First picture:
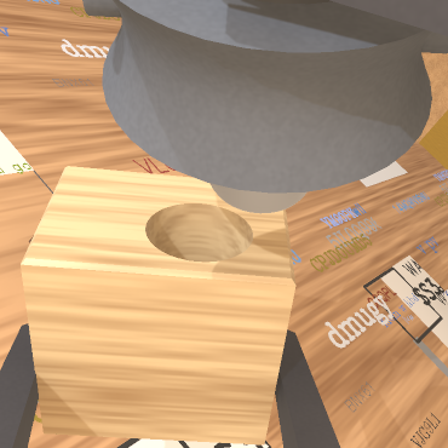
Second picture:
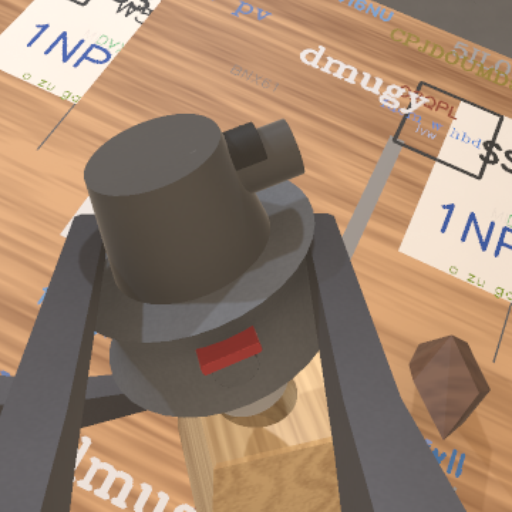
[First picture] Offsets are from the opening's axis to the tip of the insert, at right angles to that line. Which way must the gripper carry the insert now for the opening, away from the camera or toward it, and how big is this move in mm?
Away from the camera, 3.7 mm.
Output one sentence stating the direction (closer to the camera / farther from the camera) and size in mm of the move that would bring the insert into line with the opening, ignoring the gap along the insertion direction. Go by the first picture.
Move it 3.7 mm farther from the camera.
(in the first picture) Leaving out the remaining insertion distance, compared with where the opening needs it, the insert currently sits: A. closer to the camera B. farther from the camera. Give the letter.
A
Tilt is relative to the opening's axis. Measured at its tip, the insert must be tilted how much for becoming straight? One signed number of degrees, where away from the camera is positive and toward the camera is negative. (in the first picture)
-18°
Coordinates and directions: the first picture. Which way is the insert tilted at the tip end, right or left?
Right
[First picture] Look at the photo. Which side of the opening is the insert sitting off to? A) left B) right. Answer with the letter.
B
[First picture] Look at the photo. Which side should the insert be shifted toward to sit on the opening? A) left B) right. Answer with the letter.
A
